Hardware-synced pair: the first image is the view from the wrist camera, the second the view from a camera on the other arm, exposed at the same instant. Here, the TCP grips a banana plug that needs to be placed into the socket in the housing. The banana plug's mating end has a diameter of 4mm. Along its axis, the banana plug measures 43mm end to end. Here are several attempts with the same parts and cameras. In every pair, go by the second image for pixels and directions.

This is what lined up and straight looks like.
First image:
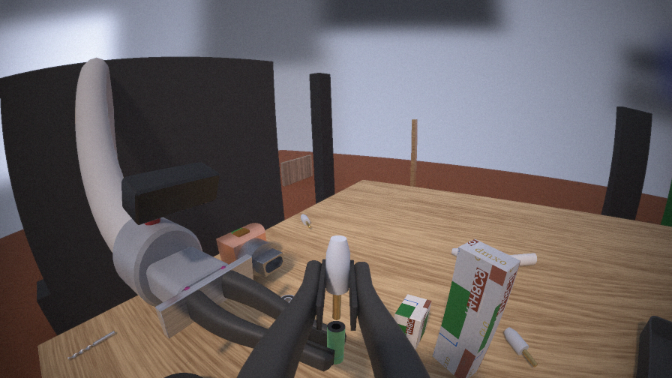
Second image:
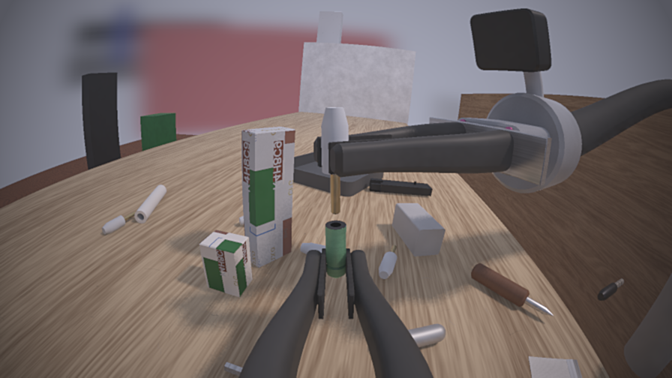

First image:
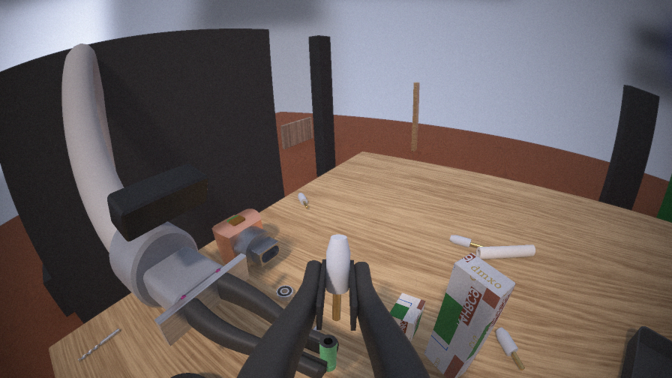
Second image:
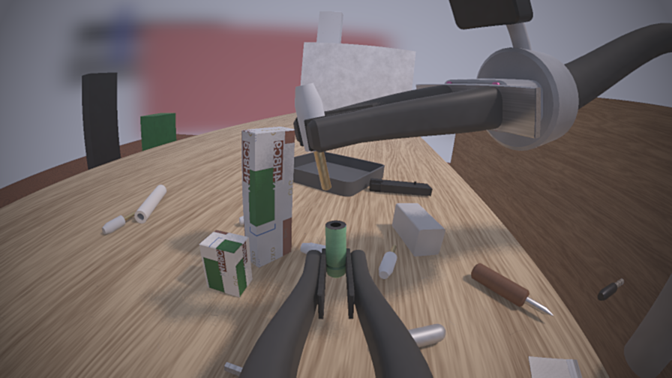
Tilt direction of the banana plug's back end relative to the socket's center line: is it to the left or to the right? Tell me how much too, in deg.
Left, 10.6 degrees
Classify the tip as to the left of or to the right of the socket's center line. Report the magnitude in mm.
Left, 3.4 mm
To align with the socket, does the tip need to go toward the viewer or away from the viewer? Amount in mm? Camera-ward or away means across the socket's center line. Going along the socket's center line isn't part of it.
Toward, 2.7 mm
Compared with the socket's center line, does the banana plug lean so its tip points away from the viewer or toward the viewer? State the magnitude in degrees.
Away, 4.0 degrees

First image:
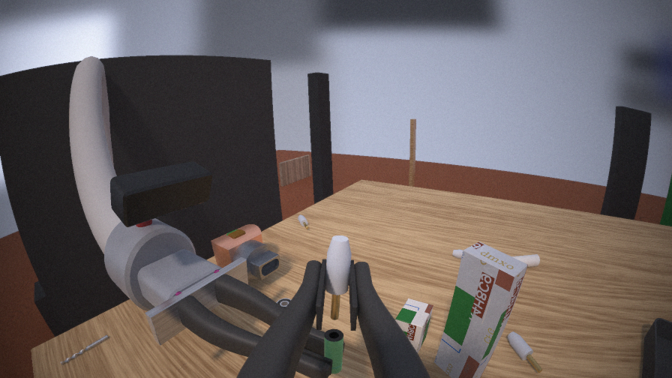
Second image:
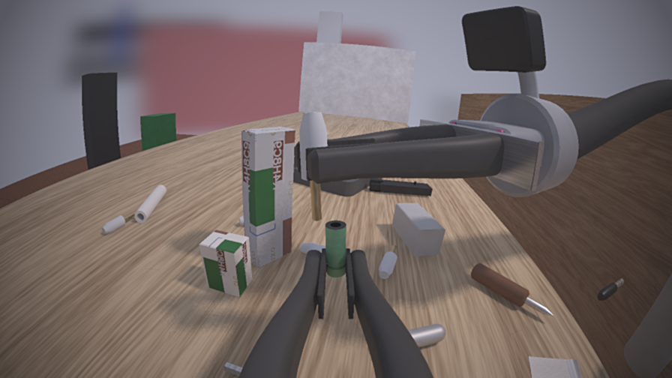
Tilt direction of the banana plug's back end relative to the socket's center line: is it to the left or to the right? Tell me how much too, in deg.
Left, 0.9 degrees
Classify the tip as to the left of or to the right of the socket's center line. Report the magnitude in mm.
Left, 7.8 mm
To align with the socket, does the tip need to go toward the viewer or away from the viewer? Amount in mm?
Away, 2.8 mm
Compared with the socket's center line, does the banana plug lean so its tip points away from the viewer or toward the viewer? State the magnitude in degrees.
Toward, 2.0 degrees
